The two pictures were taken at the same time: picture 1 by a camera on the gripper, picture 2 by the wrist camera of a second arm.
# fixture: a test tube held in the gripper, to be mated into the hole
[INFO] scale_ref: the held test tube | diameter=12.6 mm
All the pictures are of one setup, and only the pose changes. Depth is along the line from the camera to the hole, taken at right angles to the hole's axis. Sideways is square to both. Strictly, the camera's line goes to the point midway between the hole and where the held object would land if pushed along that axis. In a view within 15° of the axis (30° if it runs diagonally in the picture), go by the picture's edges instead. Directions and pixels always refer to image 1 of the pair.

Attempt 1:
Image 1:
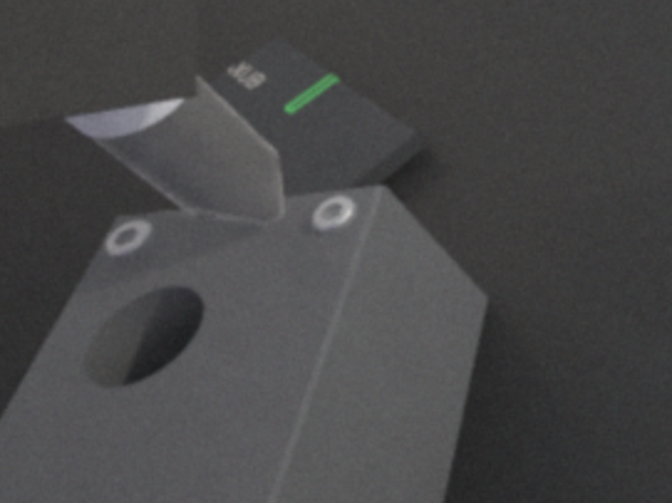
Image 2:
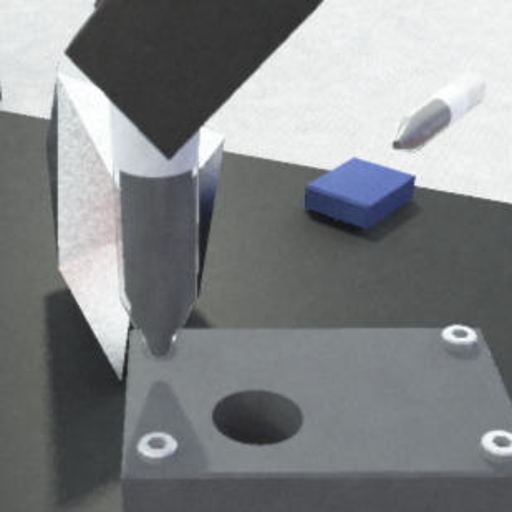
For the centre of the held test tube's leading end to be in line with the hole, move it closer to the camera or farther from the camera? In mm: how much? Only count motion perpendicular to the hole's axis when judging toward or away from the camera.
farther, 1.5 mm
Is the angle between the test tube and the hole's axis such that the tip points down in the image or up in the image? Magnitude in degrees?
0°
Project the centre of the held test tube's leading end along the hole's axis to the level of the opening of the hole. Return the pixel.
(283, 223)
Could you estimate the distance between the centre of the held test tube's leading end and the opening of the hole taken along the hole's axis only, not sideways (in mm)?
2.8 mm

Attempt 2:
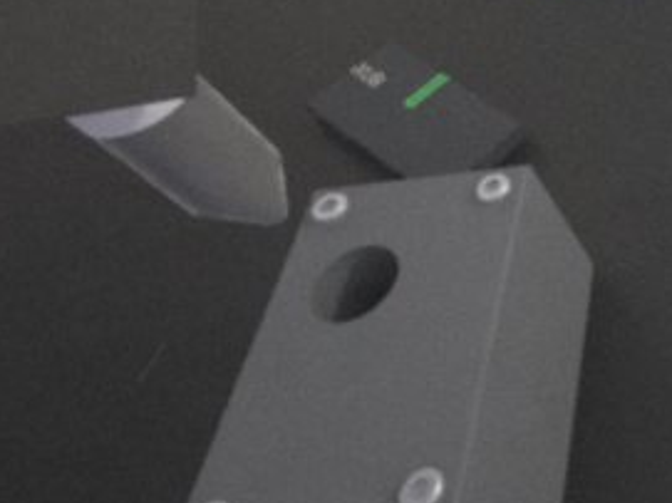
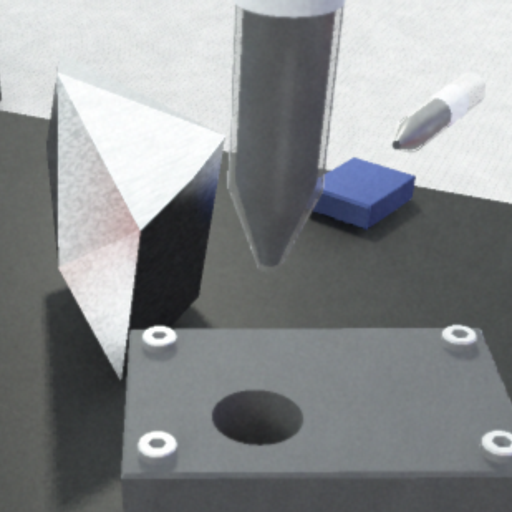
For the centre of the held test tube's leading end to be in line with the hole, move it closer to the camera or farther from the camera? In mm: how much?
0.0 mm
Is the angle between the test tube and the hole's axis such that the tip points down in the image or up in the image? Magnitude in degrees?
0°
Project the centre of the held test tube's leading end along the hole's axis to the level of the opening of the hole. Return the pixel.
(355, 283)
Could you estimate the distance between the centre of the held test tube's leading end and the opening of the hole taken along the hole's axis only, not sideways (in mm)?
25.8 mm

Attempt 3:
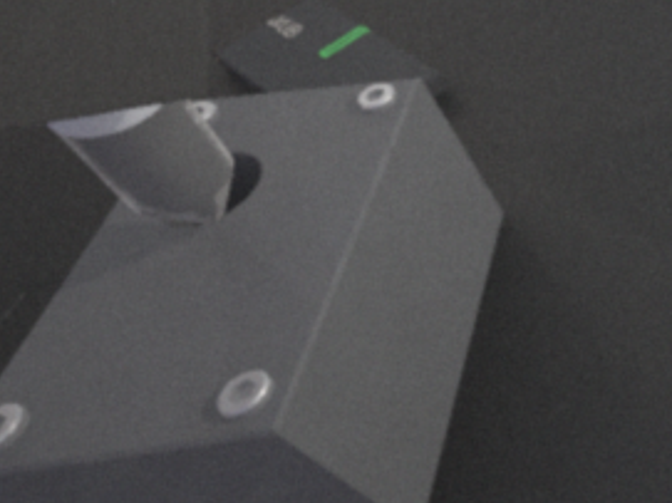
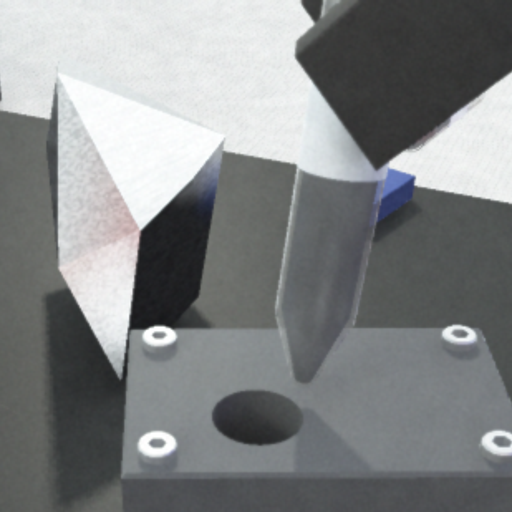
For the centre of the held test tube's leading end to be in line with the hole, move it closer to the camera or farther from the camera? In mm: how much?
farther, 8.6 mm
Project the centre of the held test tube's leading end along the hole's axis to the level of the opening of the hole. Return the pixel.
(221, 223)
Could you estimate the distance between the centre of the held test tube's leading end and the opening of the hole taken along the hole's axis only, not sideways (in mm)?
2.7 mm

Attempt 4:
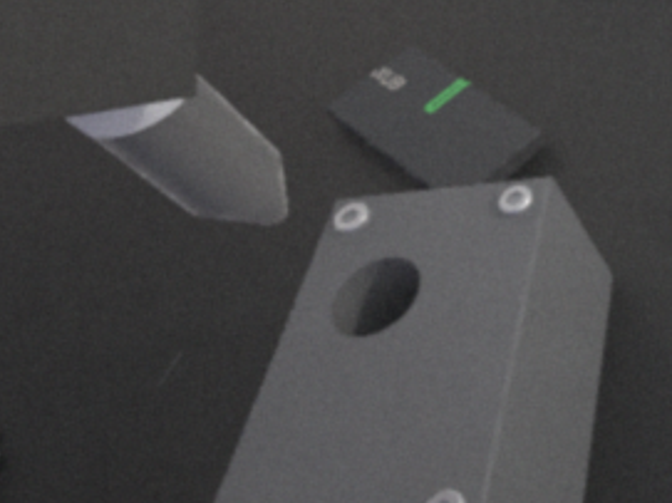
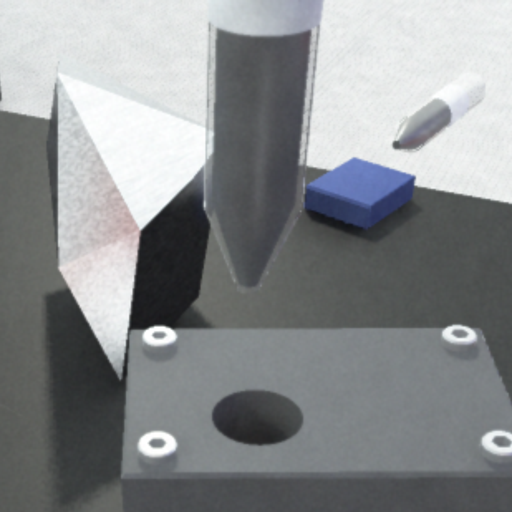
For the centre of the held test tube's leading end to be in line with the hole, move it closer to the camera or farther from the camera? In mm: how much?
closer, 5.8 mm
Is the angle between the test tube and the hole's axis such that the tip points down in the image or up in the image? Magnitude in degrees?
0°
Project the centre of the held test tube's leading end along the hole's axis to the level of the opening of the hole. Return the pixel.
(353, 282)
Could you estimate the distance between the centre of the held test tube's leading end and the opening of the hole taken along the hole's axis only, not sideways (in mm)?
25.4 mm

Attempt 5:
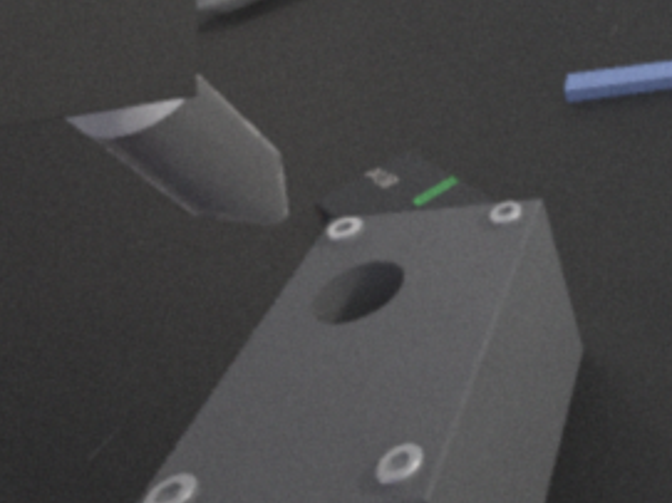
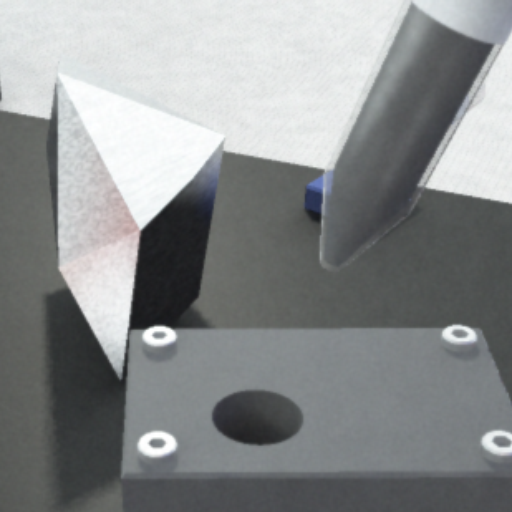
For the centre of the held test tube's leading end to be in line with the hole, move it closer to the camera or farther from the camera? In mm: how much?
farther, 6.1 mm
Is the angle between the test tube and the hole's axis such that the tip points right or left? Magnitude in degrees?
right, 13°
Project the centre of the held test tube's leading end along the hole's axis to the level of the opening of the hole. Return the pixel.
(330, 329)
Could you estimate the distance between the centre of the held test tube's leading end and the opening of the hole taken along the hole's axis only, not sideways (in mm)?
26.6 mm
